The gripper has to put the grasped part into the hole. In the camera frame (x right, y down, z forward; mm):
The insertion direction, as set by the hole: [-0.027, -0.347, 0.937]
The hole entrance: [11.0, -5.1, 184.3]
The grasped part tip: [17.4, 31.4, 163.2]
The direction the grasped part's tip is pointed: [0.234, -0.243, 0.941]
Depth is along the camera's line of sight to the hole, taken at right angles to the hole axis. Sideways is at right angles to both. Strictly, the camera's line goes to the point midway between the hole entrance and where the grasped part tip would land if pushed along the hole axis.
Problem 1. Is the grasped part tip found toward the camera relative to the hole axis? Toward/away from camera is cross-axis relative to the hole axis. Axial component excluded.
no
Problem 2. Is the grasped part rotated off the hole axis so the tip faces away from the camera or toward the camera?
away
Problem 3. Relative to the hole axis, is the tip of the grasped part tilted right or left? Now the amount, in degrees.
right, 13°
